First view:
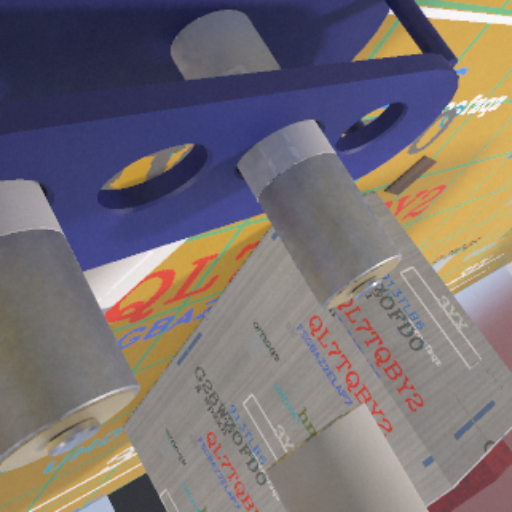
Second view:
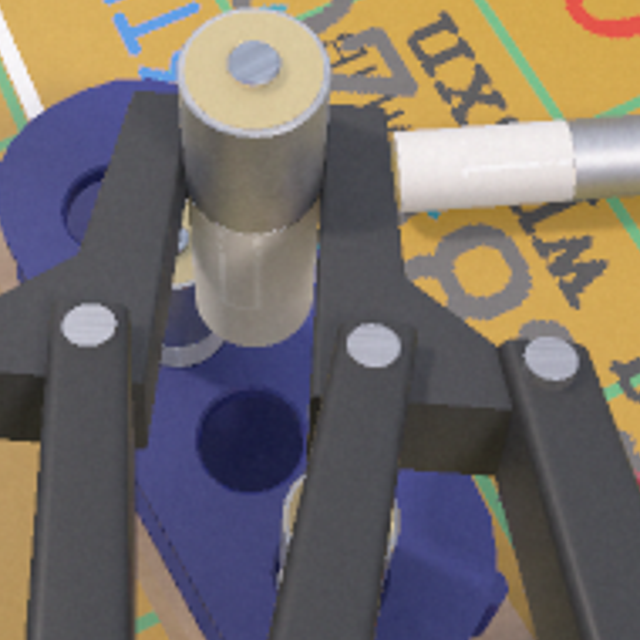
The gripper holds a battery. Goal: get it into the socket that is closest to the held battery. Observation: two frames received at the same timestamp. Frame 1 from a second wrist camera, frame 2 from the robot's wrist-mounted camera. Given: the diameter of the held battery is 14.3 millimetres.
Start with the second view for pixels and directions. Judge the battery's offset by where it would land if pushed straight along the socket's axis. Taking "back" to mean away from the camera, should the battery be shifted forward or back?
forward
